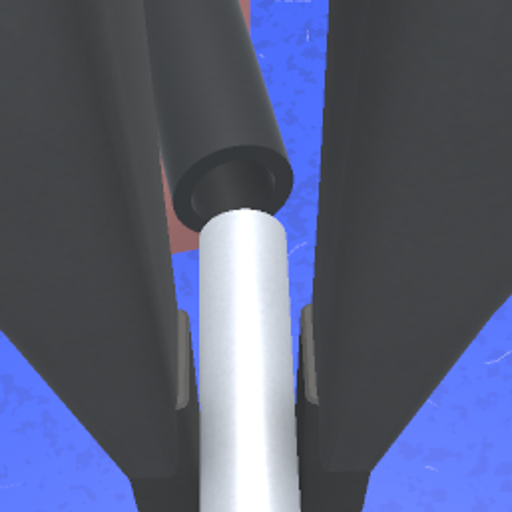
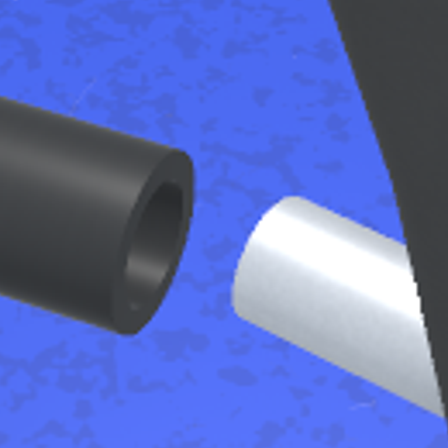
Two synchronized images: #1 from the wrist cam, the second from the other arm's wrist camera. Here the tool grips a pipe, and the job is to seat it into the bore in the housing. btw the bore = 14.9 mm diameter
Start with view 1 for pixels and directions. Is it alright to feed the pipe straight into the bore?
No. Tilt the pipe's back end 10.9 degrees to the right and 3.1 degrees away from the viewer, pivoting on its tip. Move the pipe 0.6 mm to the right and 5.3 mm away from the viewer. Then push it straight in.
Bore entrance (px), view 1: (233, 192)
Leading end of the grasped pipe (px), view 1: (242, 240)
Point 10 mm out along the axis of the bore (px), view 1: (245, 237)
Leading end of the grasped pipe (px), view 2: (270, 257)
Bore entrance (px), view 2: (154, 243)
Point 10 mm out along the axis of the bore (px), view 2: (237, 269)
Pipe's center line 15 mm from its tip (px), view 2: (391, 315)
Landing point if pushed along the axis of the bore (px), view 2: (147, 219)
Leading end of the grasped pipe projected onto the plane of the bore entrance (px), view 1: (223, 173)
